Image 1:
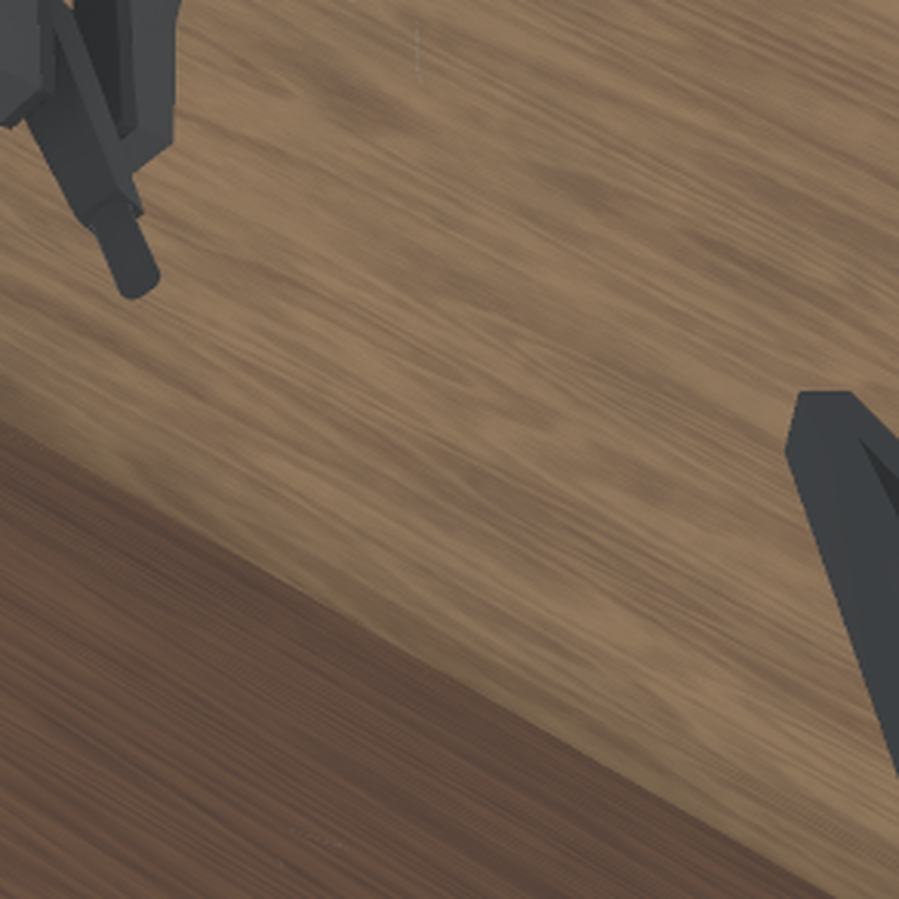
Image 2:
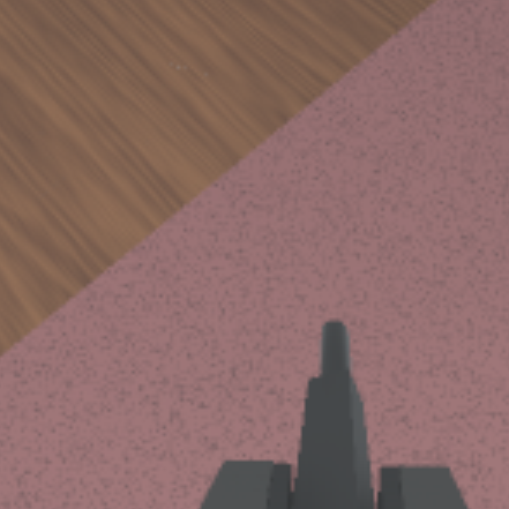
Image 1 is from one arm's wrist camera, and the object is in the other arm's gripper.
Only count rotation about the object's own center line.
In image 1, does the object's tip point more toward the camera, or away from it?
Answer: Toward
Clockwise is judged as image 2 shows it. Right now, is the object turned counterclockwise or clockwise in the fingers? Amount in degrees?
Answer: 19° counterclockwise
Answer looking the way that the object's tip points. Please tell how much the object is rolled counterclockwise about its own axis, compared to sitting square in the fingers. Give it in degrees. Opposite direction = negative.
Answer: 19
